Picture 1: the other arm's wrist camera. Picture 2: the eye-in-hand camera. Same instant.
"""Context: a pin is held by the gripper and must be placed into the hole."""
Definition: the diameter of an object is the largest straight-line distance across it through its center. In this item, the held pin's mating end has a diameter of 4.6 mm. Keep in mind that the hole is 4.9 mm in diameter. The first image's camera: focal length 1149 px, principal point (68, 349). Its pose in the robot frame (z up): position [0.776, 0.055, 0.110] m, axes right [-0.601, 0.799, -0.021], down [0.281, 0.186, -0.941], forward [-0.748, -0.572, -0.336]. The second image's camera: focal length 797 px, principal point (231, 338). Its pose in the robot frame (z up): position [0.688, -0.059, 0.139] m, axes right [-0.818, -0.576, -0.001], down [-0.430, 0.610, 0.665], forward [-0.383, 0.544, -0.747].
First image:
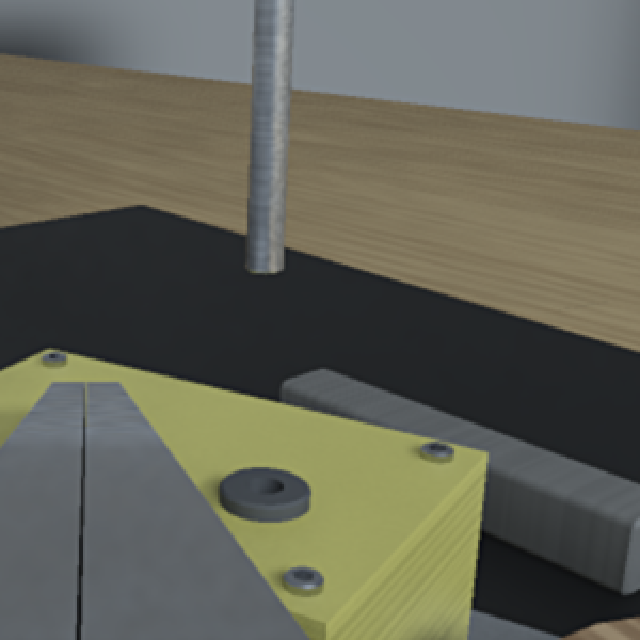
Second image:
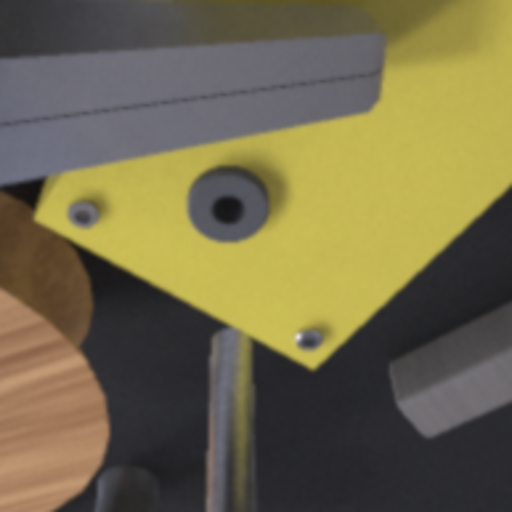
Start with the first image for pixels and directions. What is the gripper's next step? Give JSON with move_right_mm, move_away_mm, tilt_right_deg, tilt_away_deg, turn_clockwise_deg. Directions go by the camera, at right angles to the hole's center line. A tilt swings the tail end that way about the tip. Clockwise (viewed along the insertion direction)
{"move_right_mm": 1.1, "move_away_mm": -0.4, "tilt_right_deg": 0, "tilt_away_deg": 0, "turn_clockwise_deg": 0}
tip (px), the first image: (264, 269)
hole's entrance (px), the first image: (265, 485)
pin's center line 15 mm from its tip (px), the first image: (269, 147)
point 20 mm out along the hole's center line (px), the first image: (270, 342)
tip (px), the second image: (231, 341)
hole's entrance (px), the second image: (228, 210)
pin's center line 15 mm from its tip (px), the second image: (231, 441)
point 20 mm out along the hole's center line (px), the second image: (227, 297)
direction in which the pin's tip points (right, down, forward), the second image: [0.00, -0.67, 0.75]
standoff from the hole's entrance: 29 mm
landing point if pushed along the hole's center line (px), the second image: (231, 203)
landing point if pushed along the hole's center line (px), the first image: (256, 483)
